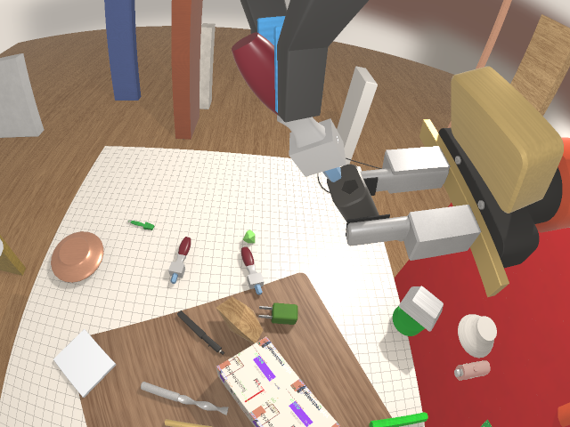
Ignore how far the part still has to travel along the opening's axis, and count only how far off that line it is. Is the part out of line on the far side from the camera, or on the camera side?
On the far side from the camera, 4.7 mm.
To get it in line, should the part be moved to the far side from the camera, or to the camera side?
To the camera side, 4.7 mm.
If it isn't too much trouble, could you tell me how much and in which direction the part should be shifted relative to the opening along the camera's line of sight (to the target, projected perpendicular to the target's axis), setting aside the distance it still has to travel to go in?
4.7 mm toward the camera
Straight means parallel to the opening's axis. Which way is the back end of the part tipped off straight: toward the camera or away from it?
The back end is tipped away from the camera.
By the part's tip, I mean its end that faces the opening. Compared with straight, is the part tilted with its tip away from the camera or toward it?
It's tilted with its tip toward the camera.
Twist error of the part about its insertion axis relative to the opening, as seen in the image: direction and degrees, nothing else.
clockwise 12°
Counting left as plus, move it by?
-3.7 mm
